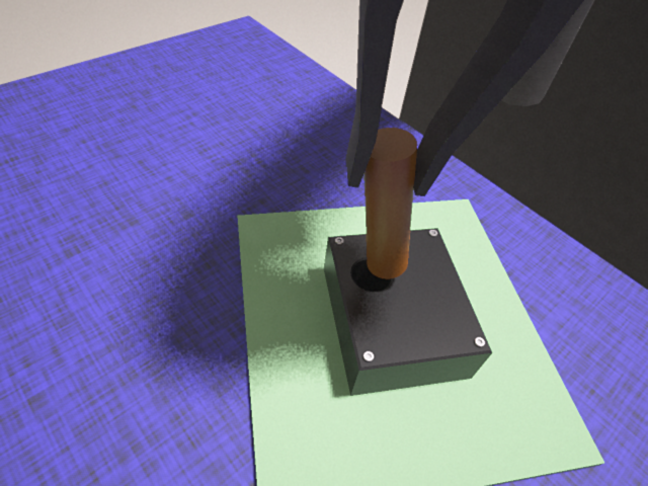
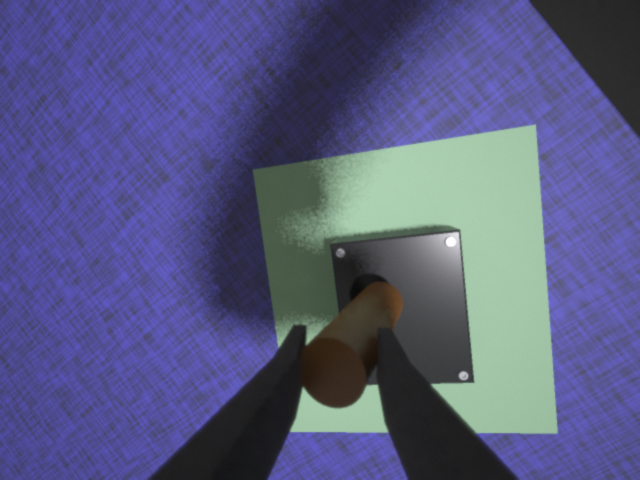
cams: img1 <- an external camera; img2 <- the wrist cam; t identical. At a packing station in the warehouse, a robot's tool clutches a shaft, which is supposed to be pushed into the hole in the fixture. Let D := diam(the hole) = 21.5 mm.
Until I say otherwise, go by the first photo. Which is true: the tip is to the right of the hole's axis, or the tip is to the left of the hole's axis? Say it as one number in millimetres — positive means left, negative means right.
-6

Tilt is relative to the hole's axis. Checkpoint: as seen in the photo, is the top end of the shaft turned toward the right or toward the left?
left

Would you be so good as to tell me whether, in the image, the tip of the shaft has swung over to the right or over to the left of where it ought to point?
It has swung 9.7° over to the right.

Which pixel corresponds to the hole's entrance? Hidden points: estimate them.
x=371, y=274

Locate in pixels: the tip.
x=387, y=262

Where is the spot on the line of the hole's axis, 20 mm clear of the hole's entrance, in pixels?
x=378, y=251

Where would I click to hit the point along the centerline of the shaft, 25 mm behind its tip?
x=388, y=230

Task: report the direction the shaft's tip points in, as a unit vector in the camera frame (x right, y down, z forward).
[0.09, 0.64, 0.76]

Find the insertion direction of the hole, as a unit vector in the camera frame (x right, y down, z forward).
[-0.08, 0.64, 0.77]

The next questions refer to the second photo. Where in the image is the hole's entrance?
x=370, y=294

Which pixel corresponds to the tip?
x=381, y=302

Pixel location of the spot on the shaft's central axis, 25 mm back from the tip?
x=370, y=317

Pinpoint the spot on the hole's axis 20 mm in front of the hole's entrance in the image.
x=368, y=305

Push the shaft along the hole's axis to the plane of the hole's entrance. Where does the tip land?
x=381, y=295

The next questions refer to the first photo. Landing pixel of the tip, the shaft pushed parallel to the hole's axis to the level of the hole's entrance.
x=383, y=275

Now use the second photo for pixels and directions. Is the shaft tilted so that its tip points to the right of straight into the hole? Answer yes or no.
yes

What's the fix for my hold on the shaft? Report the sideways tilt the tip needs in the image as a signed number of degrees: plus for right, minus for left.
-10.1°
